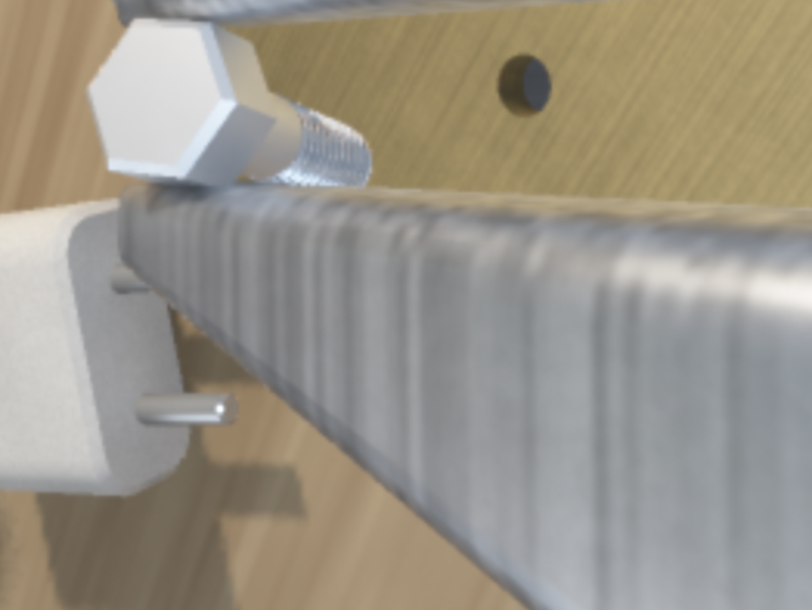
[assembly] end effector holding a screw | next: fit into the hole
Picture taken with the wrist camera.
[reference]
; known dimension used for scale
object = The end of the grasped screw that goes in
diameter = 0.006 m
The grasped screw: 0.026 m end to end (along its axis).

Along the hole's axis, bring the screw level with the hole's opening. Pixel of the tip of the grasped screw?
(623, 131)
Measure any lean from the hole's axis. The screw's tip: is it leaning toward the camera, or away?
away
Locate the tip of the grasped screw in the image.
(337, 165)
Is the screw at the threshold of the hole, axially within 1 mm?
No
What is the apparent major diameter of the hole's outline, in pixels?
64
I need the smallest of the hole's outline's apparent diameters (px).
54
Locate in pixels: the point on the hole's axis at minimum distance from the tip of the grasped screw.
(232, 106)
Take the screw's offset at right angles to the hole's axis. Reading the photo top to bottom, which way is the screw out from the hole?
Toward the bottom
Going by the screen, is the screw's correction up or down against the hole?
The correction is up on the screen.
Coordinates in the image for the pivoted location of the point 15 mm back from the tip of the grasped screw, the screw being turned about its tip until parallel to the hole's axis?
(189, 183)
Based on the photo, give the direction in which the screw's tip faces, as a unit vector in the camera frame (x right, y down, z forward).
[0.48, 0.20, 0.85]
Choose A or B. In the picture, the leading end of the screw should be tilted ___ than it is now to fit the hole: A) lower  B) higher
B
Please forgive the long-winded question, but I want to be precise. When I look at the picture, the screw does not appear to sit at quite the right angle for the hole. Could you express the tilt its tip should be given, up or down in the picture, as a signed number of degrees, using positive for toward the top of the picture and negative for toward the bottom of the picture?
+13°
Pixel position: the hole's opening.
(523, 85)
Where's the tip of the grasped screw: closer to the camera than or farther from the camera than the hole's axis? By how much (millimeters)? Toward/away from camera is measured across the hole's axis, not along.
11 mm closer
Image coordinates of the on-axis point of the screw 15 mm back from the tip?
(240, 127)
